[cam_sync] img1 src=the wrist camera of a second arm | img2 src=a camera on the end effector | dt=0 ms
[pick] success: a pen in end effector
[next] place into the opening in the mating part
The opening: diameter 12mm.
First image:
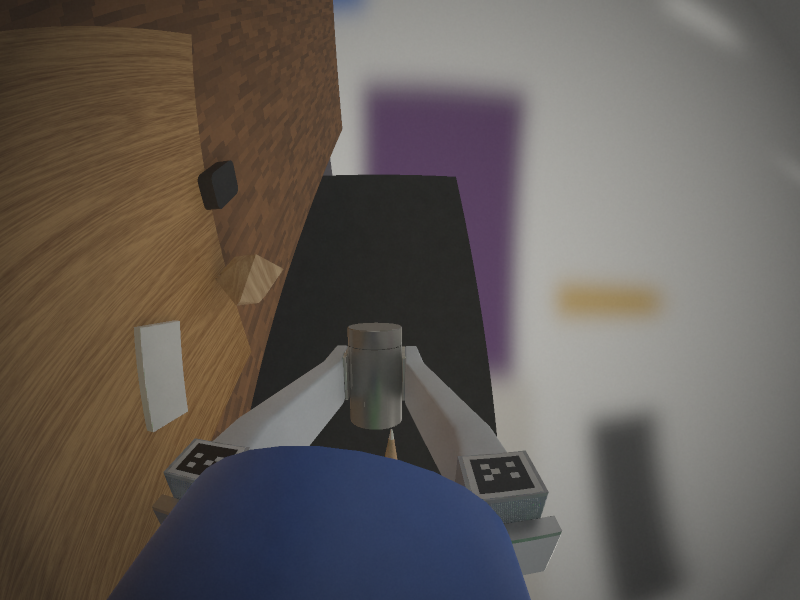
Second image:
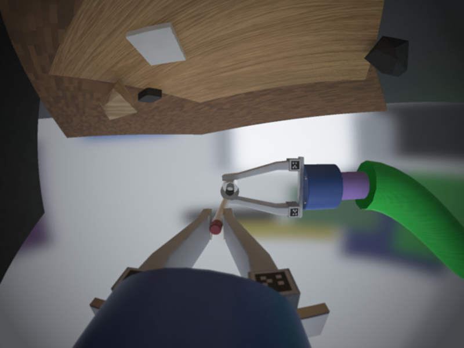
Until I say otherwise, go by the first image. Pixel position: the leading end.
(391, 429)
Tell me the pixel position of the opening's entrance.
(376, 418)
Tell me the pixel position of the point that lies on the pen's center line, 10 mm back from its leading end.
(391, 445)
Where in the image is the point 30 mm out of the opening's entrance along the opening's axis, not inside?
(377, 468)
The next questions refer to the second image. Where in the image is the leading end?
(227, 198)
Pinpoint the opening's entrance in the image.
(229, 191)
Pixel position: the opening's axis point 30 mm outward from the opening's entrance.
(229, 196)
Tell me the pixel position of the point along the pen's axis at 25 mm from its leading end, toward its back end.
(225, 202)
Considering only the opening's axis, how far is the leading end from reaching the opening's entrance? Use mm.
8.0 mm
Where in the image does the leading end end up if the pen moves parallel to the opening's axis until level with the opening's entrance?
(227, 197)
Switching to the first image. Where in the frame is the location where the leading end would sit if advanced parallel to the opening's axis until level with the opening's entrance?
(391, 415)
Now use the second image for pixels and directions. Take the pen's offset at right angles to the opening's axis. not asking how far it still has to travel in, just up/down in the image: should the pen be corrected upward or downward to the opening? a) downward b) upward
b
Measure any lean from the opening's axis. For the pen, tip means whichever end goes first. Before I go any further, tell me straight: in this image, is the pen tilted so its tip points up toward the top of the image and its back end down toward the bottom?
No
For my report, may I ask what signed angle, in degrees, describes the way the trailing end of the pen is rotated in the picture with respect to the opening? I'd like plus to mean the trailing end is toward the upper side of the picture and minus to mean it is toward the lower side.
+2°
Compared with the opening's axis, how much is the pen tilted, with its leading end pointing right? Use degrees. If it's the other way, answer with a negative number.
2
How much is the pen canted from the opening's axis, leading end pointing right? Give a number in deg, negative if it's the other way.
2
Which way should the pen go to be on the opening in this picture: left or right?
right
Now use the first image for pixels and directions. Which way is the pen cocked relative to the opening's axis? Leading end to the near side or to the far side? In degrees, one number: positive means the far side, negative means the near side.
-2
